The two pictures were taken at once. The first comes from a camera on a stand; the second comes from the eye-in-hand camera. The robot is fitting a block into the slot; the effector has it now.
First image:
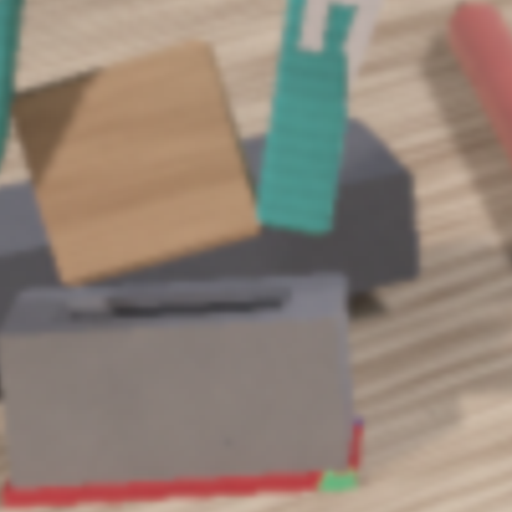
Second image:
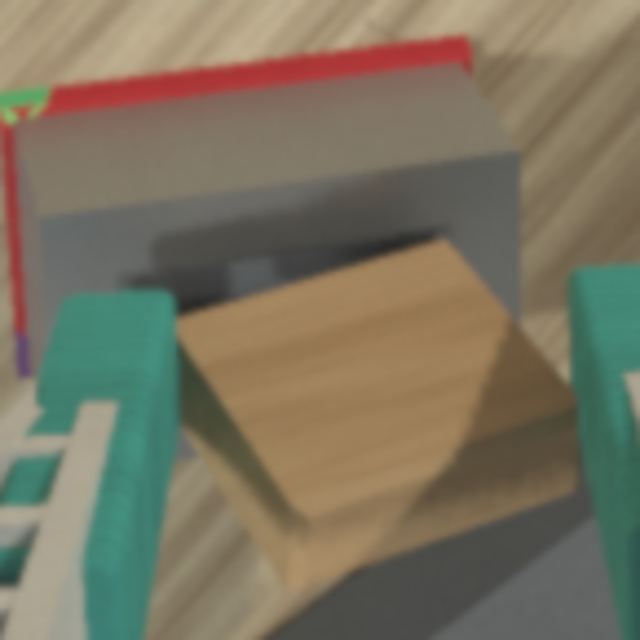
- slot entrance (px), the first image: [174, 304]
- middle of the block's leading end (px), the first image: [168, 259]
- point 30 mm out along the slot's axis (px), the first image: [148, 17]
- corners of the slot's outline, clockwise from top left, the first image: [71, 300], [283, 289], [279, 307], [63, 319]
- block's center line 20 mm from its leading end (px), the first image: [109, 71]
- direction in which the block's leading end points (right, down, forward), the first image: [0.28, 0.95, 0.14]
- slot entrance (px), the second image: [289, 314]
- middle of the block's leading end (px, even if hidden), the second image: [303, 314]
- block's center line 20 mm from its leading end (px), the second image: [440, 497]
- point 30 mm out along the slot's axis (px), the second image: [392, 552]
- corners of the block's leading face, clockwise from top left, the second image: [174, 321], [428, 246], [425, 308], [174, 385]
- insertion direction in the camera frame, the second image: [-0.28, -0.26, 0.93]
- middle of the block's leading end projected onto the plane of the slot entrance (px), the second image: [287, 277]
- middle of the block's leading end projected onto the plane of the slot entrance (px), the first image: [172, 310]
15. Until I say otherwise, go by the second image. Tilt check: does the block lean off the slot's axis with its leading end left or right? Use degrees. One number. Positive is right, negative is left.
-9.3
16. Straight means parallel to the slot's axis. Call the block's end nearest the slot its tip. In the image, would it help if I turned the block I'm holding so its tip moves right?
Yes
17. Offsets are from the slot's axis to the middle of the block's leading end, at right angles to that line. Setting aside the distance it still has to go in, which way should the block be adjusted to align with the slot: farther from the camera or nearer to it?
Farther
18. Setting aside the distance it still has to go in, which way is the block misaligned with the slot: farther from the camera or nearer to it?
Nearer
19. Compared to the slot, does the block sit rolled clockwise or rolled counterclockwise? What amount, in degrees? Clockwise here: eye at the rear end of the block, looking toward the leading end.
0.0°
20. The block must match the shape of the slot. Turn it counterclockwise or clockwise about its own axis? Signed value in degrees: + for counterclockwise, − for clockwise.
0.0
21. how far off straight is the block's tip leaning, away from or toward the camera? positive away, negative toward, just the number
-13.5°
